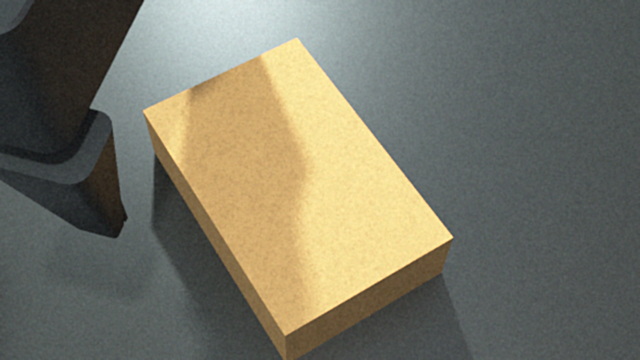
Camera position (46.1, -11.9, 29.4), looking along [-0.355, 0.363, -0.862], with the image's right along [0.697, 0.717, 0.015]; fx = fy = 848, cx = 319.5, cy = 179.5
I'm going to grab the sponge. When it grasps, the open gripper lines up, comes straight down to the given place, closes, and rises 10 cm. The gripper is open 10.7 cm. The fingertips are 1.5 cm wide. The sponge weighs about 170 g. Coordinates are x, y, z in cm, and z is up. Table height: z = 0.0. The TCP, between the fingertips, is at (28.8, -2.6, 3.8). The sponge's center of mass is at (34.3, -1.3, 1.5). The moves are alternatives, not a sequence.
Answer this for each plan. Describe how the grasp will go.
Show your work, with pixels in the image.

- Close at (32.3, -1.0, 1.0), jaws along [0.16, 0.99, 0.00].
Open fingertips: (143, 229) and (372, 98)
Their height above the table: 1.0 cm
Way in: clear.
The fingers overlap it by 1.9 cm from their tips.
Width at the pads: 6.8 cm
Once gripped, the pads press on it head-on.
Weight: about 170 g
Center of mass: (292, 191), 2.0 cm horizontally from the middle of where it's gripped
The pads can hold that.
Answer: It's held firmly, and lifts cleanly.

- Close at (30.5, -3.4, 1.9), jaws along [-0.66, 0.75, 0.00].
Open fingertips: (158, 286) and (204, 48)
Their height above the table: 1.9 cm
Way in: clear.
The fingers overlap it by 1.1 cm from their tips.
They meet a corner or a slope.
That's too steep for friction to hold.
Answer: It slips out as the fingers close.

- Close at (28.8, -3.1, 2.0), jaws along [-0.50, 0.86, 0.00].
Open fingertips: (107, 243) and (207, 22)
Their height above the table: 2.0 cm
Way in: clear.
The fingers overlap it by 0.9 cm from their tips.
They meet a corner or a slope.
That's too steep for friction to hold.
Answer: It slips out as the fingers close.

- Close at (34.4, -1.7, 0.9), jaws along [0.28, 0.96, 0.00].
Open fingertips: (156, 266) and (407, 152)
Their height above the table: 0.9 cm
Way in: clear.
The fingers overlap it by 2.0 cm from their tips.
Width at the pads: 6.9 cm
Once gripped, the pads press on it head-on.
Weight: about 170 g
Center of mass: (292, 191), 0.2 cm horizontally from the middle of where it's gripped
The pads can hold that.
Answer: It's held firmly, and lifts cleanly.

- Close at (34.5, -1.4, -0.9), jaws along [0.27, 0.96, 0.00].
Open fingertips: (170, 284) and (407, 172)
Their height above the table: -0.9 cm
Way in: a finger hits the table at (403, 146).
Answer: A finger hits the table on the way in.
